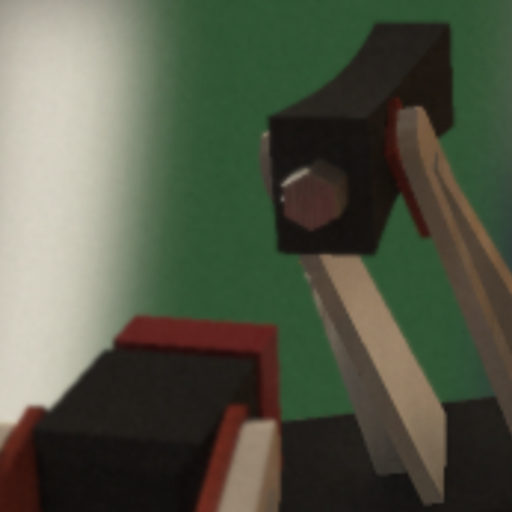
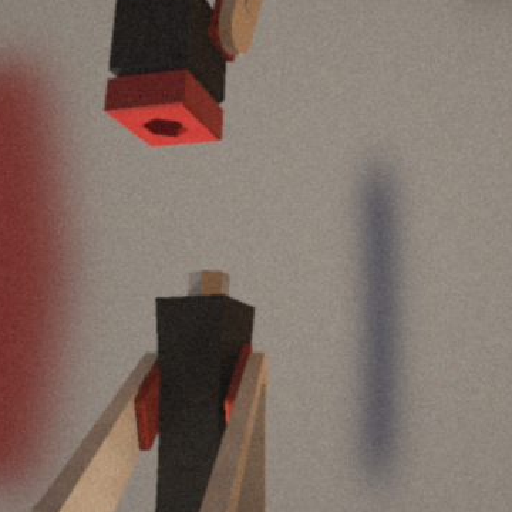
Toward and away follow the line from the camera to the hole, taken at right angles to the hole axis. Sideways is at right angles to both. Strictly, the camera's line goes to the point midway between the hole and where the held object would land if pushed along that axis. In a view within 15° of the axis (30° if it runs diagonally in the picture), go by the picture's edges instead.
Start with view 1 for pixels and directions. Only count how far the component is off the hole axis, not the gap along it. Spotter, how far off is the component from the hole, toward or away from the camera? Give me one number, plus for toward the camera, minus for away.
+12 mm

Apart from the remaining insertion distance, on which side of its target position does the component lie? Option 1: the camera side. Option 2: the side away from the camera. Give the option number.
1

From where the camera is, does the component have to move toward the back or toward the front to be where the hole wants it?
back
